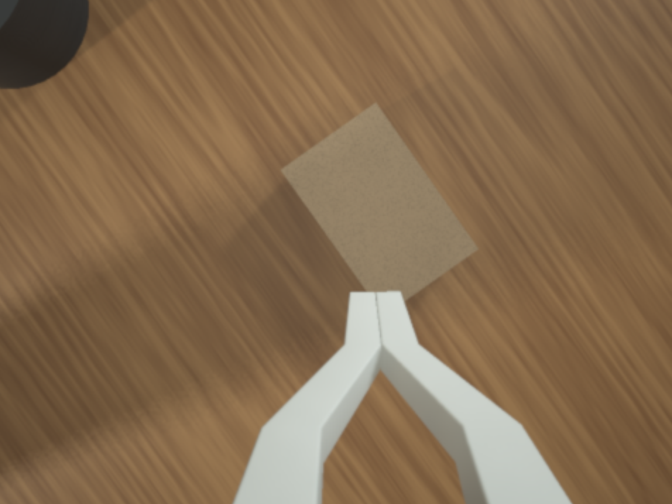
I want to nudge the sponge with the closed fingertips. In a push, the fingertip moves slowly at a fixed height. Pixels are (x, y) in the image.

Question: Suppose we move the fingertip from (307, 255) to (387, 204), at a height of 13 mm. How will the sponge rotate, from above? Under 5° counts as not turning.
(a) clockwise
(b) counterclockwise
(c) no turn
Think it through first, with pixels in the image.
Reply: In the image, it goes mostly right.
The center of mass is at (377, 209).
The push's line passes through the center of mass.
Pushing right, through the center of mass, slides it with almost no turn.
Answer: c
